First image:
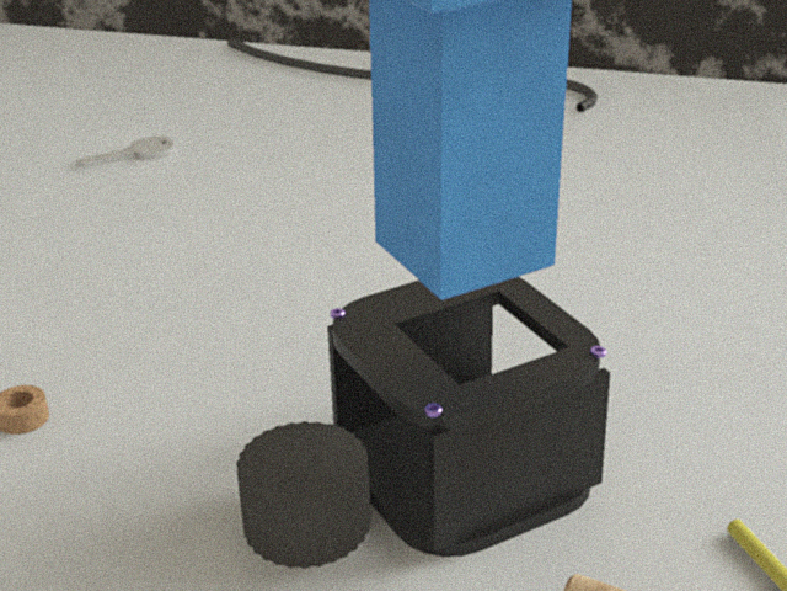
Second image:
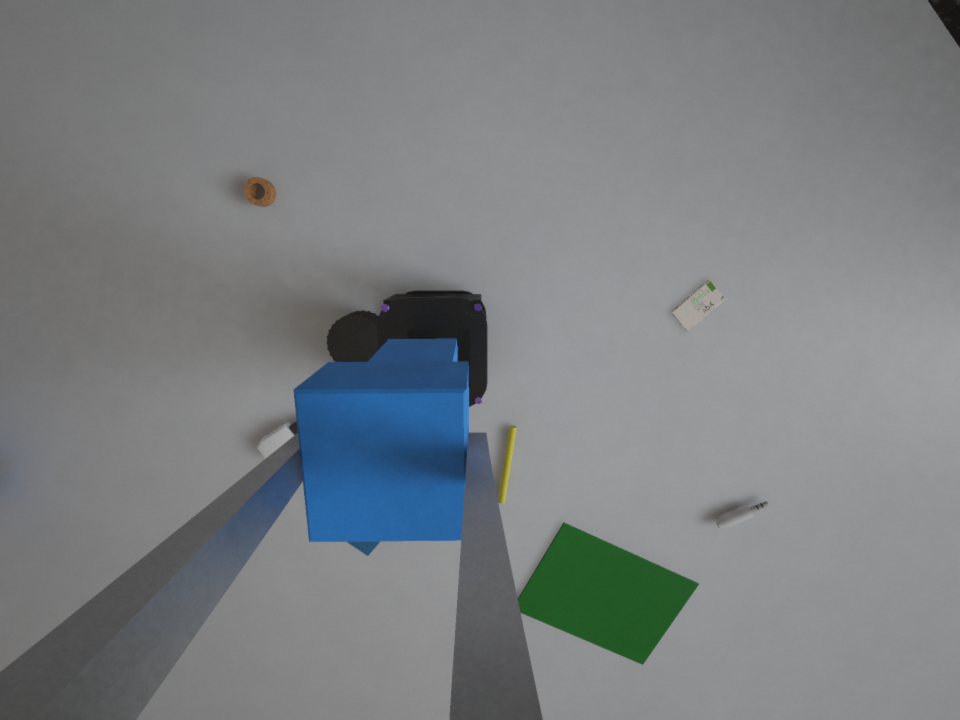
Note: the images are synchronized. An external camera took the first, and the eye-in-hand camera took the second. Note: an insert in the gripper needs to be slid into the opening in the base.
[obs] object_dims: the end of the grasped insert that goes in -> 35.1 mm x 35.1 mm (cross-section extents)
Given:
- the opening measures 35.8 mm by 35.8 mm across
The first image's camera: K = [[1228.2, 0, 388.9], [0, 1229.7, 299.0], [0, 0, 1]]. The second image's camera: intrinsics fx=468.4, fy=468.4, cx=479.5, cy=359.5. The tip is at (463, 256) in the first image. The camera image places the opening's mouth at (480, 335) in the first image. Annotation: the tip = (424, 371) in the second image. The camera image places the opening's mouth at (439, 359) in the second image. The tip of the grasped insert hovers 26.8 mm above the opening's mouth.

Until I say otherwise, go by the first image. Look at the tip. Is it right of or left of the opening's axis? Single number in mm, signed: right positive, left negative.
-4.8
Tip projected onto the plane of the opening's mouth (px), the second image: (429, 359)

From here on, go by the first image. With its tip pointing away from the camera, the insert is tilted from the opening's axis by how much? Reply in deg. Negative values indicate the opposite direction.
0.2

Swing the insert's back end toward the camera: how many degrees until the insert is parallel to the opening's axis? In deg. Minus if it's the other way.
-0.2
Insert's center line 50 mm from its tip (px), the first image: (466, 81)

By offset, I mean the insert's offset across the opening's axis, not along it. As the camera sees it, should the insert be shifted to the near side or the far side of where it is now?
the far side

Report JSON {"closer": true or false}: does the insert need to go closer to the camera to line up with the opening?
{"closer": false}
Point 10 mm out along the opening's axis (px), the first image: (480, 304)
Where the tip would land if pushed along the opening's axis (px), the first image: (463, 340)

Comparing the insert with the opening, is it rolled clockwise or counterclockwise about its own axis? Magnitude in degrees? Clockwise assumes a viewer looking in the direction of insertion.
0.0 deg
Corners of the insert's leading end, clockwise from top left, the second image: (391, 340), (454, 340), (455, 400), (394, 400)
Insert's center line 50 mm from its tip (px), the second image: (411, 401)
